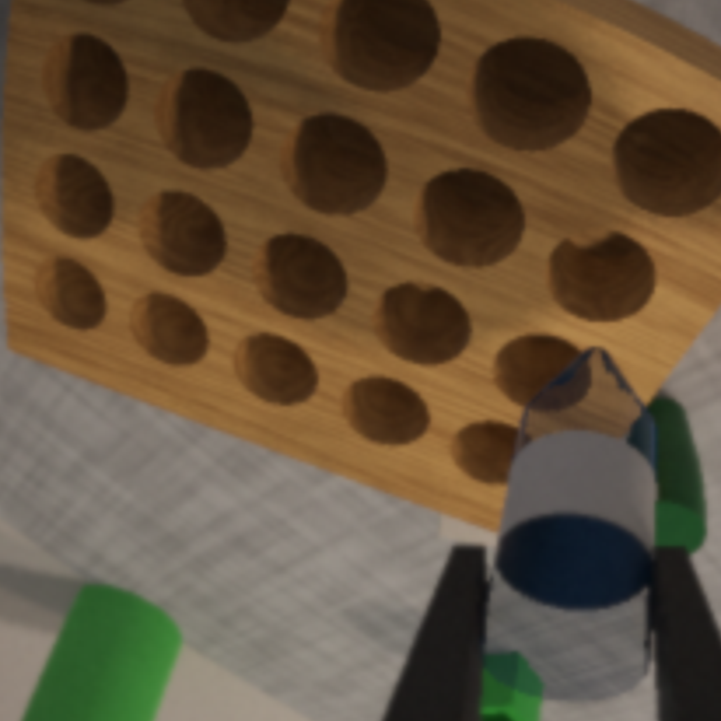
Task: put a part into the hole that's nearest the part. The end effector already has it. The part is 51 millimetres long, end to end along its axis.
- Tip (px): (595, 358)
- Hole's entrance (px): (600, 277)
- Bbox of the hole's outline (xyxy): [545, 229, 656, 322]
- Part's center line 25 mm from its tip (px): (582, 481)
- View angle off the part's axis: 37.9 deg
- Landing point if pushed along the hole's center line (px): (604, 275)
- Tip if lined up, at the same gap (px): (590, 361)
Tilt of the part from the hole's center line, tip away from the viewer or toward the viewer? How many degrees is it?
0.0 deg
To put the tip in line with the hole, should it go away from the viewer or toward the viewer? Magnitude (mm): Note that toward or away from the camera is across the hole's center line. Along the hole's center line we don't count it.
Away, 1 mm
